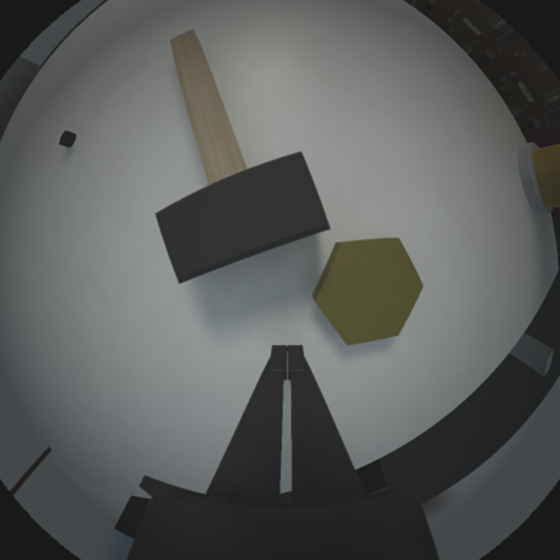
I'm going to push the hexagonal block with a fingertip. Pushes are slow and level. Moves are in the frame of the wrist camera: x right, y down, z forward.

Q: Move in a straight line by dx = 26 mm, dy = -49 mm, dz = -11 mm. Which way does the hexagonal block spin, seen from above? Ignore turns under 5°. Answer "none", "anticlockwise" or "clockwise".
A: clockwise

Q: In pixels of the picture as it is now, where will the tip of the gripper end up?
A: (329, 278)

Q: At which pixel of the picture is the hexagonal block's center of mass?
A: (370, 290)
